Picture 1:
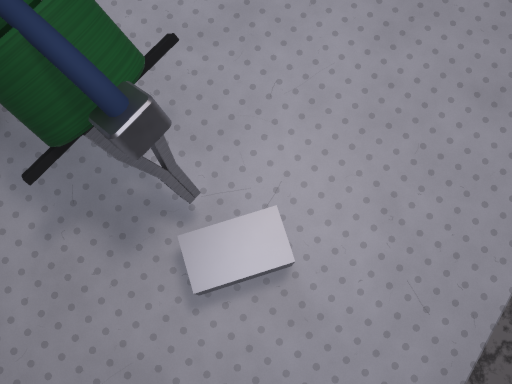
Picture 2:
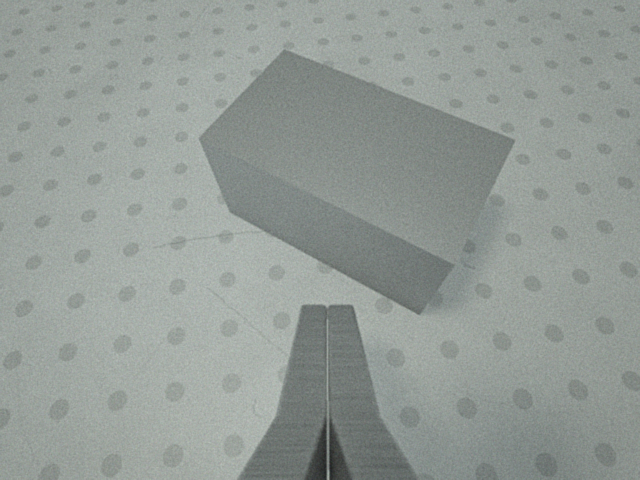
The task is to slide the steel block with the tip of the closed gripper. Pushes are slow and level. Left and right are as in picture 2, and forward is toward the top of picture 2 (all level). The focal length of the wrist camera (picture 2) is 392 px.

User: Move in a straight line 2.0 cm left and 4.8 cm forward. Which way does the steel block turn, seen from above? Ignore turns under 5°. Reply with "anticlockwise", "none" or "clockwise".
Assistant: clockwise

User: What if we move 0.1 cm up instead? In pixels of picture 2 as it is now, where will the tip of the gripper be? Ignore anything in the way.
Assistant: (327, 335)

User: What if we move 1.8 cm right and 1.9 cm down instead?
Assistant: (395, 354)

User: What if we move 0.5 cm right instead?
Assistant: (351, 336)

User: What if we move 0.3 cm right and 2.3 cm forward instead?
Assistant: (337, 242)

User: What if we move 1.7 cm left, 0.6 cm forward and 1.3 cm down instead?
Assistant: (262, 327)
